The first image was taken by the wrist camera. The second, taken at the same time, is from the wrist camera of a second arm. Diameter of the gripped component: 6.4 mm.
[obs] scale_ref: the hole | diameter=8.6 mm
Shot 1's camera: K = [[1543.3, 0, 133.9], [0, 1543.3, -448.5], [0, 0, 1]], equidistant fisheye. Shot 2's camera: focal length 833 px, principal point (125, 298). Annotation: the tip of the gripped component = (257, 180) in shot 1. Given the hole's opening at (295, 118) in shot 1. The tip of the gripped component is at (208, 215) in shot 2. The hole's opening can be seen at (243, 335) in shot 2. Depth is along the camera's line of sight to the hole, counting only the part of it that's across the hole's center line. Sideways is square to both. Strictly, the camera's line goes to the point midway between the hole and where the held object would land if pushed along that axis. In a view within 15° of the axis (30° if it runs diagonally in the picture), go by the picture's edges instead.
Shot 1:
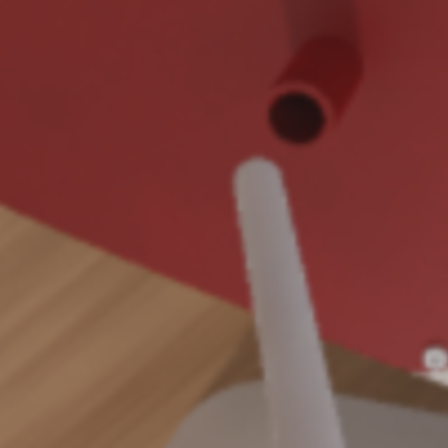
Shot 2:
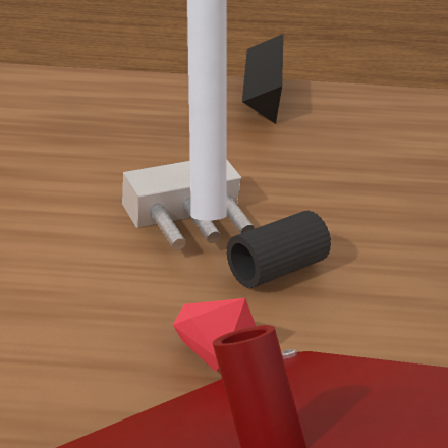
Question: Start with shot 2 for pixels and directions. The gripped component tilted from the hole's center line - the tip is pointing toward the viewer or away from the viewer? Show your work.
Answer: If it were straight, the gripped component would be seen about 86° from end-on
It's seen about 74° from end-on
Its back end leans 86 - 74 = 12° toward the viewer, so its tip points away from the viewer
So: Away
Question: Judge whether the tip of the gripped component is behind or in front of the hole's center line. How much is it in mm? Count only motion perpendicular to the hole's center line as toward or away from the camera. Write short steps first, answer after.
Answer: Shot 2: tip at (208, 215), hole at (243, 335)
Shot 1: tip at (257, 180), hole at (295, 118)
Let g be the gap along the axis, d the offset away from shot 2's camera, and s the offset to the right in shot 2
s ≈ -0.3 mm
In shot 2 it looks 22.5 mm out along the axis: 0.98 g + 0.21 d = 22.5
In shot 1 it looks 0.2 mm across the axis (right is positive): -0.95 d + 0.31 s = 0.2
Solving: g = 23.0 mm, d = -0.3 mm
So: In front, 0.3 mm
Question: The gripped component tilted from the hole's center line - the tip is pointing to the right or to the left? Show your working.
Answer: Tip at (208, 215)
30 mm back along its center line: (207, 43)
If it were straight, that would be at (164, 51)
The difference has a component of 42.7 px to the right
At about 5.87 px/mm, that's 42.7 / 5.87 = 7.3 mm
Its back end leans asin(7.3 / 30) = 14° that way, so its tip points to the left
So: Left
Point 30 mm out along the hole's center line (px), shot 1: (244, 196)
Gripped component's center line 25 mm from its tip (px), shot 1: (272, 258)
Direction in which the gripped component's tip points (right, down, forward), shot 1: [0.00, 0.00, 1.00]
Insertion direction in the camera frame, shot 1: [0.32, -0.01, 0.95]
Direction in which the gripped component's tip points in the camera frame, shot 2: [0.05, 0.93, 0.37]
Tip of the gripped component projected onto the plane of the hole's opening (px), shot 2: (241, 336)
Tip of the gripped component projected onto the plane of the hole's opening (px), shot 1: (295, 121)
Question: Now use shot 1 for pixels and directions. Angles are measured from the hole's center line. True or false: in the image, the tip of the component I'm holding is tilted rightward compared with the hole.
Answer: False
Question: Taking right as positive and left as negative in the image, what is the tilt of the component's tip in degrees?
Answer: -16°
